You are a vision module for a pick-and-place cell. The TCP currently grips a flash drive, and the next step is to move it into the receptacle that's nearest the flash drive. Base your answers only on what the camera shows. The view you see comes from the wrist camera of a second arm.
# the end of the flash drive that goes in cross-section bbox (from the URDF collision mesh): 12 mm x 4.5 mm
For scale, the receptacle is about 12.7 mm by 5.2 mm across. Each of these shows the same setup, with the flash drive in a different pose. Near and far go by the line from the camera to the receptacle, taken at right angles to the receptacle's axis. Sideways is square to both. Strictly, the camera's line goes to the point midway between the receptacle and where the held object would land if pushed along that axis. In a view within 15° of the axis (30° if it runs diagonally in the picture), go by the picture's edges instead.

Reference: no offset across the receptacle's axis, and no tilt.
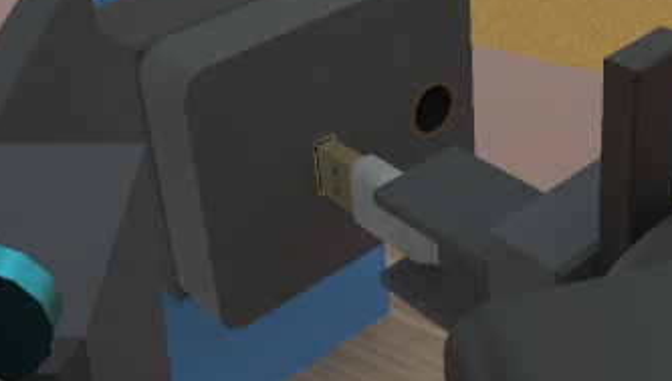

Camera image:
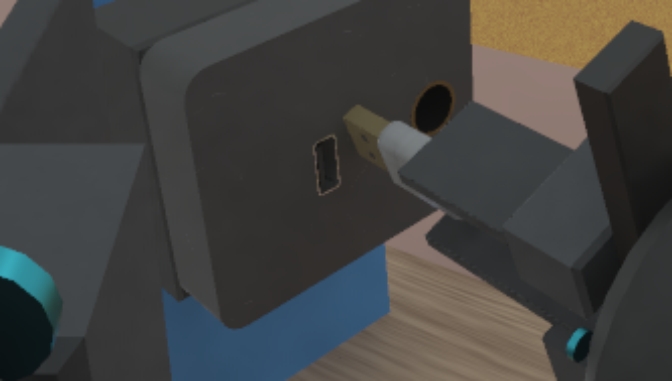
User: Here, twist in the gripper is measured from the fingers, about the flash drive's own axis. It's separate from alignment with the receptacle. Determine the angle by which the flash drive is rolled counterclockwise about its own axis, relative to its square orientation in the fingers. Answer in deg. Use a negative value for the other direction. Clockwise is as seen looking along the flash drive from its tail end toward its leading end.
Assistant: 0.0

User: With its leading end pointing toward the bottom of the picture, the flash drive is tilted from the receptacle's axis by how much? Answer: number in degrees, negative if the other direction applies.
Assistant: -0.1

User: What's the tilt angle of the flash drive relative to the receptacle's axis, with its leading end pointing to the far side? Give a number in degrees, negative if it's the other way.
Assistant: -0.5

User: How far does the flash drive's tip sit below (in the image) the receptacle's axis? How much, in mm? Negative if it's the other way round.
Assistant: -9.8

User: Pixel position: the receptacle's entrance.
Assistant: (326, 165)

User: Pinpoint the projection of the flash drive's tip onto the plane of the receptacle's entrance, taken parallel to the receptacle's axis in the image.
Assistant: (355, 127)

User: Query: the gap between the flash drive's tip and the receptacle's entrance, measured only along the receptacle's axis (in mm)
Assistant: 1.0

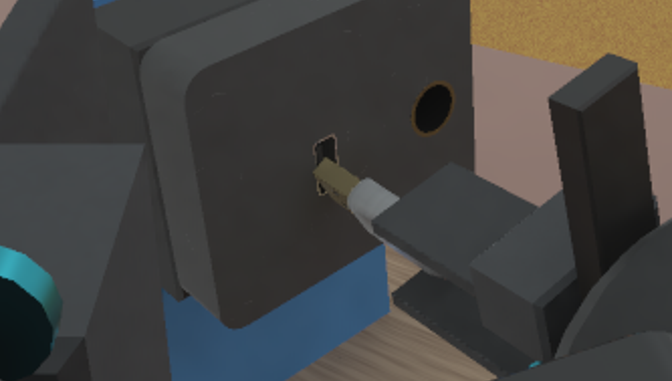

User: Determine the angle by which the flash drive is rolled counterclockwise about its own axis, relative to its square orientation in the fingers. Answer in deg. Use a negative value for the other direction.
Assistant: 19.9

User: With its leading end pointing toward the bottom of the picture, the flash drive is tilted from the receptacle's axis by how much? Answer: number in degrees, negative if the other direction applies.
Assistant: -1.2

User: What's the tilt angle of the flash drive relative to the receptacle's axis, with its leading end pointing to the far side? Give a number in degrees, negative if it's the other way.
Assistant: -3.9

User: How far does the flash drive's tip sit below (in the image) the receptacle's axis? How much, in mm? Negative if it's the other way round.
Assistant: 2.1

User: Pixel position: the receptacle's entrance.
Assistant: (326, 165)

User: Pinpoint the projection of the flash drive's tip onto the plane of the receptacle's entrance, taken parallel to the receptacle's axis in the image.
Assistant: (328, 177)

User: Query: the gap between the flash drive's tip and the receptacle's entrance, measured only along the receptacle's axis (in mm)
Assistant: 0.6
